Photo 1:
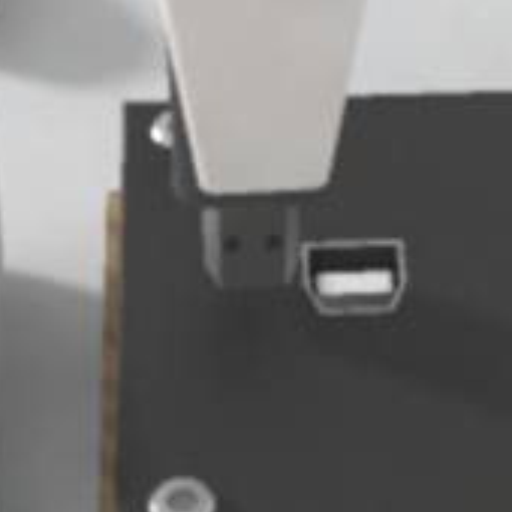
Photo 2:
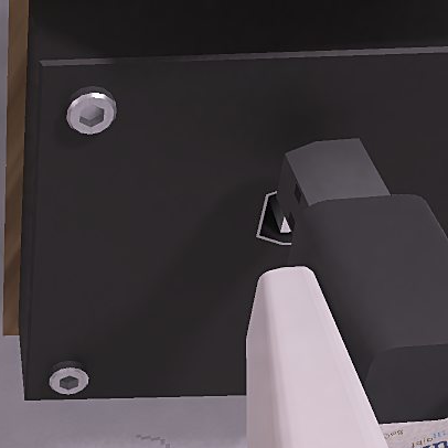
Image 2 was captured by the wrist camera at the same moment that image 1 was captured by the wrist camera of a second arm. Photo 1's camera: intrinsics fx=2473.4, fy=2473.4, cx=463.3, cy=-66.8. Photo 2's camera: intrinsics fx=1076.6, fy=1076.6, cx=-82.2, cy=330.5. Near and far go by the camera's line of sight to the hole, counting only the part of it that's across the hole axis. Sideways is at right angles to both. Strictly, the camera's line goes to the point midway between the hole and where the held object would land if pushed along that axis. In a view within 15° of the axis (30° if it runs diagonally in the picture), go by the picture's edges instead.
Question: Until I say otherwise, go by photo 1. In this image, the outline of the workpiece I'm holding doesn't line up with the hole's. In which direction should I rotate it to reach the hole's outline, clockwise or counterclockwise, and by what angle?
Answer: Clockwise, 2°.

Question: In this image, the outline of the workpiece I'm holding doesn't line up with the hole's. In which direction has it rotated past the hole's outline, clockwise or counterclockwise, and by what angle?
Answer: Counterclockwise, 2°.

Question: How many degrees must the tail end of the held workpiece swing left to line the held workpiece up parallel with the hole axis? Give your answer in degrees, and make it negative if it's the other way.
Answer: -1

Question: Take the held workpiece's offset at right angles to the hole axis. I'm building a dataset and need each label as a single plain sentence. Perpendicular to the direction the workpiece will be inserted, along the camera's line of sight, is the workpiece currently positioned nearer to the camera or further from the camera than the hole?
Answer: It is positioned nearer to the camera.

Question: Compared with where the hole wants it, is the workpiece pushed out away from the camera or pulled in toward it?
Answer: Pulled in

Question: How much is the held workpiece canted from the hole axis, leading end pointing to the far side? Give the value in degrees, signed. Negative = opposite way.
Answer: -2

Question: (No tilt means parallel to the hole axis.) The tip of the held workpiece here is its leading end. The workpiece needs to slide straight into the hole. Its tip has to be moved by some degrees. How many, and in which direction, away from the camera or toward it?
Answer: 2 degrees, away from the camera.
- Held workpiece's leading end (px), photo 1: (251, 259)
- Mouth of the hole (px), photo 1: (354, 276)
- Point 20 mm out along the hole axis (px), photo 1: (358, 116)
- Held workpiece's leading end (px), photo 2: (314, 171)
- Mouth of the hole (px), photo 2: (297, 214)
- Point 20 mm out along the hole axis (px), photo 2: (345, 341)
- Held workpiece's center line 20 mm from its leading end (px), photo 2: (378, 301)
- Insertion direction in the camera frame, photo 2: [0.01, -0.71, 0.70]
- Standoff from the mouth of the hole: 3.9 mm
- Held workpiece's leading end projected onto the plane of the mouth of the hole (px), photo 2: (305, 149)
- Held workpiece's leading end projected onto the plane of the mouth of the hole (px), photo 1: (252, 289)
